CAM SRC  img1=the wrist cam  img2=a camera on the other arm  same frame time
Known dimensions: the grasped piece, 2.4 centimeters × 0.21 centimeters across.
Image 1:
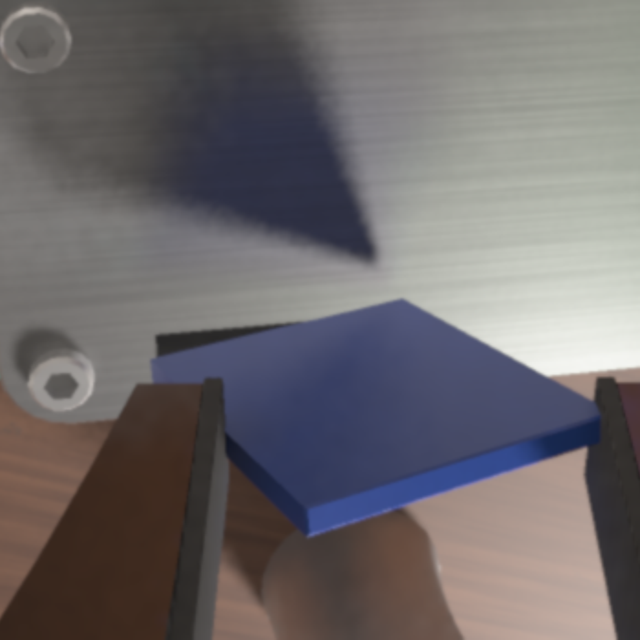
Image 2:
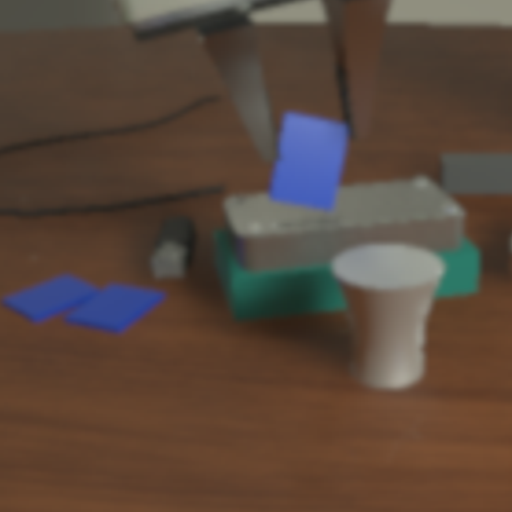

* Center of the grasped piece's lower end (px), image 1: (282, 338)
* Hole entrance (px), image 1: (291, 337)
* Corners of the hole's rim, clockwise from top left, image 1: (155, 335), (422, 312), (421, 339), (156, 363)
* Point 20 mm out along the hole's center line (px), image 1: (326, 472)
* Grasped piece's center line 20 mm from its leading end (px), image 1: (386, 412)
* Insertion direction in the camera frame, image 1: [-0.20, -0.37, 0.91]
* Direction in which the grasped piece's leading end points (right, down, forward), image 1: [-0.46, -0.12, 0.88]
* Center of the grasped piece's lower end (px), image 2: (300, 205)
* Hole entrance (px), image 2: (307, 222)
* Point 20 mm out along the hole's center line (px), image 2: (306, 169)
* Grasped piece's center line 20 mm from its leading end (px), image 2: (311, 151)
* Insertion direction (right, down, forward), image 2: [0.05, 0.92, 0.40]
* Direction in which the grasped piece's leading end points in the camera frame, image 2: [-0.18, 0.98, 0.12]
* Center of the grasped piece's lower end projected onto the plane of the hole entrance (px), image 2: (301, 219)
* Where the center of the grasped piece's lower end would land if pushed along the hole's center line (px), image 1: (273, 305)

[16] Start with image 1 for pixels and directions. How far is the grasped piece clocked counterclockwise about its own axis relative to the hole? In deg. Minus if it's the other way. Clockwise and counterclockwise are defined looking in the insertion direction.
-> 1

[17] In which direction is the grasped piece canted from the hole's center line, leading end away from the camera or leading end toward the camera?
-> Away

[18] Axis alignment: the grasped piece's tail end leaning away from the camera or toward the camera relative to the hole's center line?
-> Toward

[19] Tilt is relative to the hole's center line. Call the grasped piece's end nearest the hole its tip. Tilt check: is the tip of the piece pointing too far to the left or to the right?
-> left

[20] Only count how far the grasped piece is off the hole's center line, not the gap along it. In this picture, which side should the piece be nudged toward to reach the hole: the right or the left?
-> It should be nudged toward the right.

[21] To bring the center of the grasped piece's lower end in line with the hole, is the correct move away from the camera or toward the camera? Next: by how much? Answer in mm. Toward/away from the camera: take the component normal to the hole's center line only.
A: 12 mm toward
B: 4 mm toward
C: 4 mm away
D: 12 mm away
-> C

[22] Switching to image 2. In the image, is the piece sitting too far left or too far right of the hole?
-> Left

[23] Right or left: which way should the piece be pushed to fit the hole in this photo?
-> It should be pushed to the right.
